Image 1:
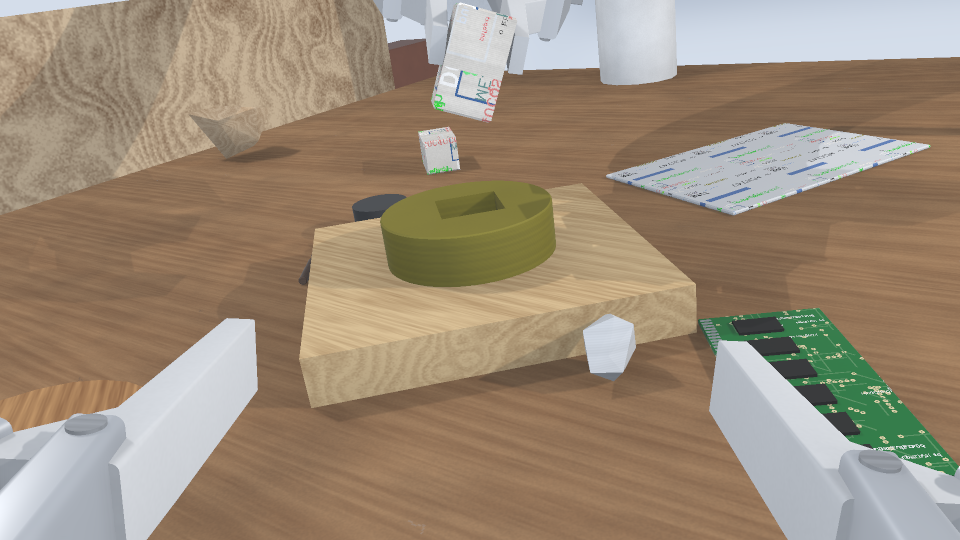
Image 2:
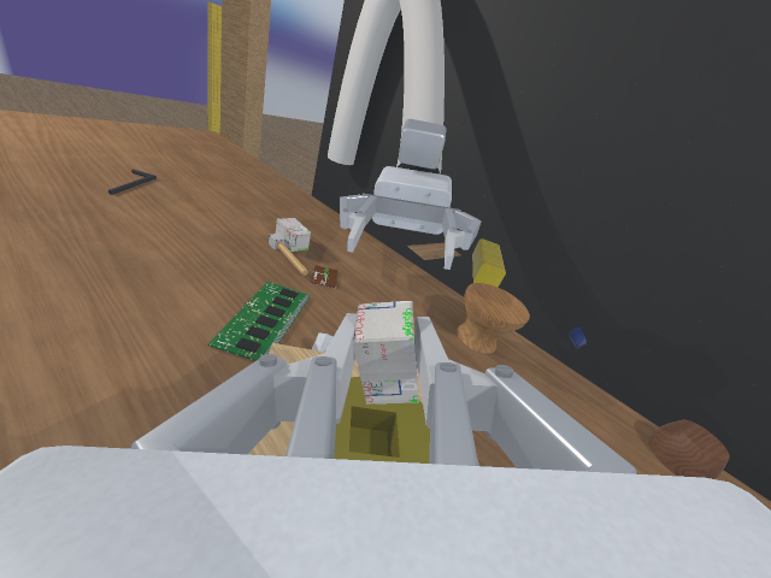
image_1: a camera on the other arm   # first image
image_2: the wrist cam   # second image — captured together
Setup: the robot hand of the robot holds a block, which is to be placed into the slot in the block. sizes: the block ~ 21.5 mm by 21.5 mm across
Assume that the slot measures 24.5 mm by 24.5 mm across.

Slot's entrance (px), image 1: (468, 204)
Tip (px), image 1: (459, 112)
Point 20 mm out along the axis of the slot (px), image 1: (462, 154)
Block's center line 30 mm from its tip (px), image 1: (479, 31)
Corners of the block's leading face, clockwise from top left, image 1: (432, 103), (482, 115), (488, 122), (434, 109)
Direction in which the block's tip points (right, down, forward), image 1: [-0.25, 0.92, 0.28]
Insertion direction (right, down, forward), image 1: [0.12, 0.91, 0.38]
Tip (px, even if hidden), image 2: (393, 383)
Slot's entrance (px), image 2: (374, 430)
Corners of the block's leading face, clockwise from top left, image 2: (372, 366), (415, 364), (417, 402), (369, 403)
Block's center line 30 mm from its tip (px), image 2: (386, 333)
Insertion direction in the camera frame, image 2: [-0.28, 0.81, 0.52]
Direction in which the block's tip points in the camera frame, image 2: [0.11, 0.81, 0.58]
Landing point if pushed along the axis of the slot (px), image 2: (372, 430)
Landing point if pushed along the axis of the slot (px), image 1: (472, 204)
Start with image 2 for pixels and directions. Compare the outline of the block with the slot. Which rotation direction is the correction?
Counterclockwise
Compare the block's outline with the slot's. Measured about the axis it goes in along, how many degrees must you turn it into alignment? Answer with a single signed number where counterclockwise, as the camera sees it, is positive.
+4 degrees
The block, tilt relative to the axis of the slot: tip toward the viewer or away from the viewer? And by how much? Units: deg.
Away, 11°
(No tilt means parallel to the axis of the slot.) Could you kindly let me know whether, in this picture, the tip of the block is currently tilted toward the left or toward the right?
The tip is tilted toward the right.
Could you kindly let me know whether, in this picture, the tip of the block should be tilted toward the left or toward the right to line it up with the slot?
The tip should be tilted toward the left.
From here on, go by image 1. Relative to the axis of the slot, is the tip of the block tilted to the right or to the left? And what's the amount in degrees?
Left, 22°
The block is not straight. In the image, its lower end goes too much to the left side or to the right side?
left
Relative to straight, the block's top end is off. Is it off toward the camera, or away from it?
away
